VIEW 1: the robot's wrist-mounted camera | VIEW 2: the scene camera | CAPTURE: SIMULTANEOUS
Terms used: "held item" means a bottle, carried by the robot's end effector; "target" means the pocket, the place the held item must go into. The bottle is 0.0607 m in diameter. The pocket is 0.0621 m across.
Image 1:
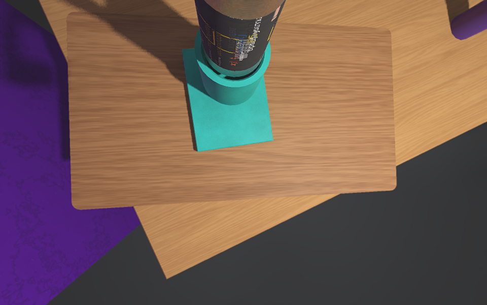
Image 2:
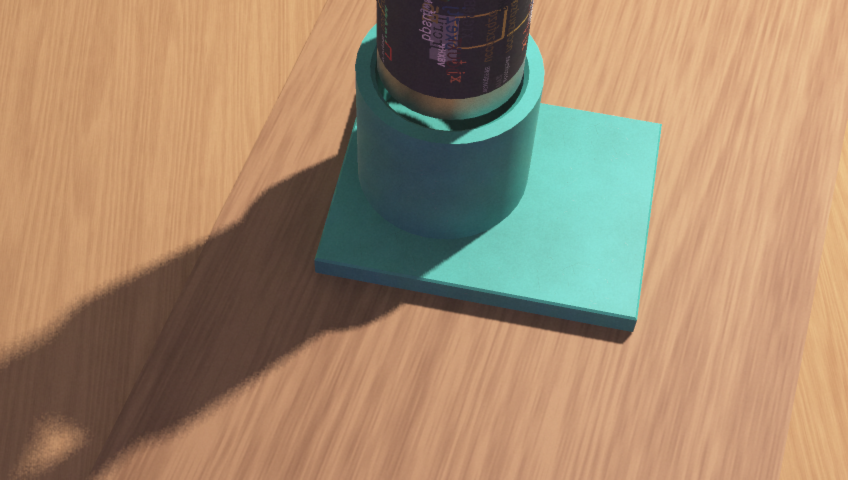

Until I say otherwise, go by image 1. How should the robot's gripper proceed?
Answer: It's lined up and straight, so slide it straight in.
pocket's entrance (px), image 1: (233, 49)
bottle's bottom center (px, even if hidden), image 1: (233, 47)
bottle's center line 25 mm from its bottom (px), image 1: (235, 31)
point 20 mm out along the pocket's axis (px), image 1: (234, 36)
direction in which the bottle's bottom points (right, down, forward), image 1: [-0.11, 0.01, 0.99]
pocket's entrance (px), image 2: (449, 68)
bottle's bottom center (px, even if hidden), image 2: (450, 64)
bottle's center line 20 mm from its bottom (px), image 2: (452, 32)
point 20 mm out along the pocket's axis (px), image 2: (452, 35)
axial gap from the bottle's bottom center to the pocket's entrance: 2.2 mm
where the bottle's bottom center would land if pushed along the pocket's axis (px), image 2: (449, 68)
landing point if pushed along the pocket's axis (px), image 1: (233, 49)
